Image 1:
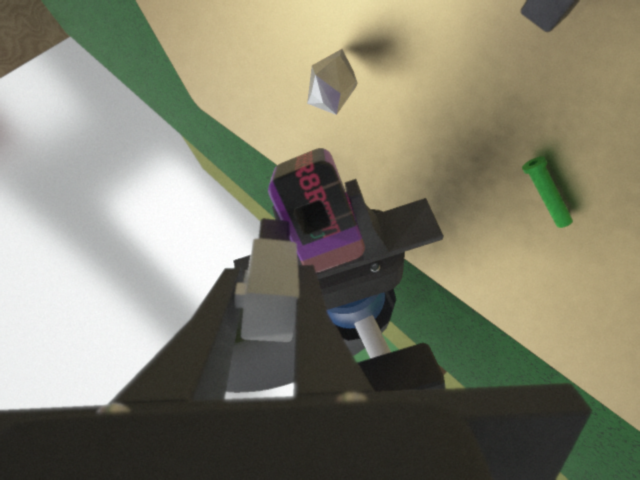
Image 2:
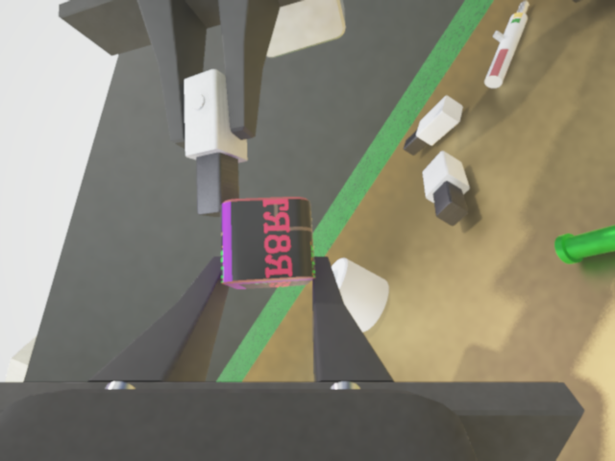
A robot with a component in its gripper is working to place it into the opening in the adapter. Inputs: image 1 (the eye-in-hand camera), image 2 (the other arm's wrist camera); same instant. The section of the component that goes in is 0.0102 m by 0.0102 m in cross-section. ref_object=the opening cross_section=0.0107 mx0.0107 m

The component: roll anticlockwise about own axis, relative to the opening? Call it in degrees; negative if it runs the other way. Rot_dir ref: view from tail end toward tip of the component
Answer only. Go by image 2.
-31
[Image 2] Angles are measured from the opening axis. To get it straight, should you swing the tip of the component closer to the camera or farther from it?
closer
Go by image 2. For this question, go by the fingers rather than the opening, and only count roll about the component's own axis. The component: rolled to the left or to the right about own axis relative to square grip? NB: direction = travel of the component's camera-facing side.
left
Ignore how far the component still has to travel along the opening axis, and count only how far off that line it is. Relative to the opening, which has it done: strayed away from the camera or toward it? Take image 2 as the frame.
away
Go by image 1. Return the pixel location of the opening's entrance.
(312, 217)
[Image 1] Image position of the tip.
(273, 231)
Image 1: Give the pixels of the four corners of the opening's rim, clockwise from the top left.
(292, 210), (321, 199), (332, 225), (304, 235)
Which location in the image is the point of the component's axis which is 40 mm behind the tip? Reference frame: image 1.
(269, 309)
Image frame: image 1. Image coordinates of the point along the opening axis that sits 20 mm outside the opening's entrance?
(313, 242)
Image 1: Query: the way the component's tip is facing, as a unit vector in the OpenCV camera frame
[-0.08, -0.53, 0.84]
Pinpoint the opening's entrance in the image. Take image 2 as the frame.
(263, 217)
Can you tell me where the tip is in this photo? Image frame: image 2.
(218, 214)
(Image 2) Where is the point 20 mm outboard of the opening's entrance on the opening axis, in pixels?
(261, 159)
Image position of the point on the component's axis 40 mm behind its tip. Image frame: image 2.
(216, 95)
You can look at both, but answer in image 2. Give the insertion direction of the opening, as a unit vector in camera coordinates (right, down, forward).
[0.06, 0.98, -0.21]
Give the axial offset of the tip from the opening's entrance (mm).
2 mm
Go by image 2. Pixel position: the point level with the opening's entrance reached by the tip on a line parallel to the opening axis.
(219, 220)
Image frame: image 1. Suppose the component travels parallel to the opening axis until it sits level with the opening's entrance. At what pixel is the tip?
(274, 228)
